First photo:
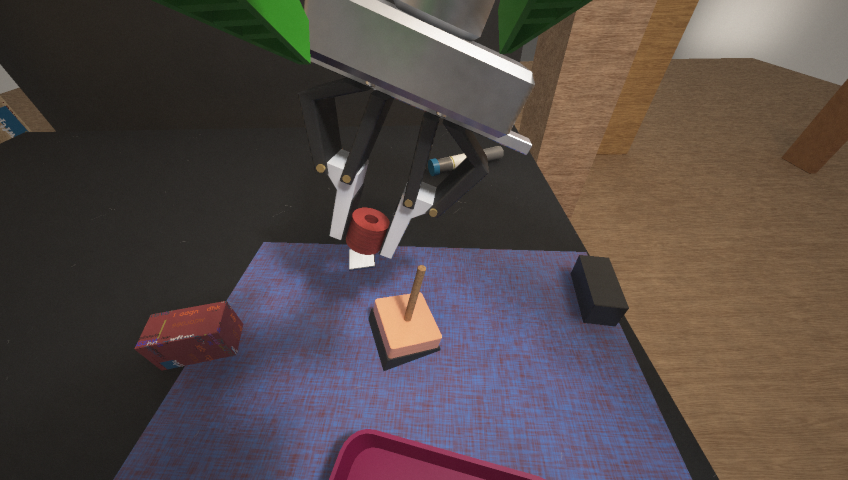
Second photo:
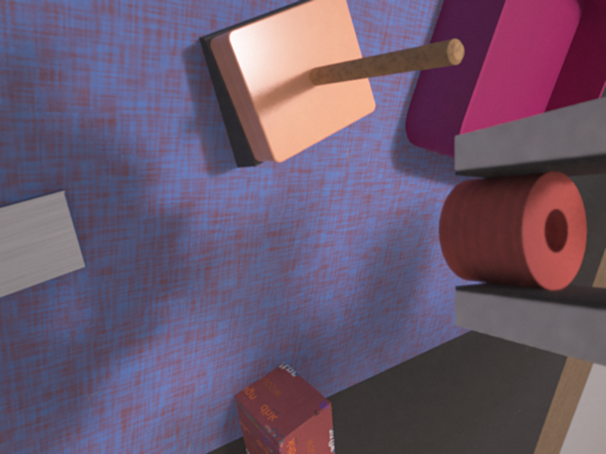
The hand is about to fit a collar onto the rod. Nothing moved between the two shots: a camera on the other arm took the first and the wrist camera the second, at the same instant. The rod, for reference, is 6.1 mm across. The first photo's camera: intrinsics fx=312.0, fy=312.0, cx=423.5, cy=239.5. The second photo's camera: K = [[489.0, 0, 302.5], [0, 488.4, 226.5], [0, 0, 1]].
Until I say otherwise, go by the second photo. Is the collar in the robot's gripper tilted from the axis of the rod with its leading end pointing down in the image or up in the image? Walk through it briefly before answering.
Leading end at (471, 230)
20 mm back along its center line: (552, 230)
If it were straight, that would be at (553, 244)
The difference has a component of 13.5 px up in the image
At about 4.71 px/mm, that's 13.5 / 4.71 = 2.9 mm
Its back end leans asin(2.9 / 20) = 8° that way, so its leading end points down in the image
So: Down
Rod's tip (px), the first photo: (422, 267)
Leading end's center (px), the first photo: (363, 242)
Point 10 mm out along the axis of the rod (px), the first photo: (425, 256)
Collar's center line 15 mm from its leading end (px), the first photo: (369, 225)
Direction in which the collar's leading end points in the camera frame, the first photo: [-0.35, 0.75, 0.57]
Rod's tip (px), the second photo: (458, 51)
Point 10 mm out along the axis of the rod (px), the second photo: (495, 44)
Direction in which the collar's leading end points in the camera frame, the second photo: [-0.56, 0.00, 0.83]
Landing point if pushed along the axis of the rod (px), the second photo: (441, 225)
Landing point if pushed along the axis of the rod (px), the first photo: (362, 252)
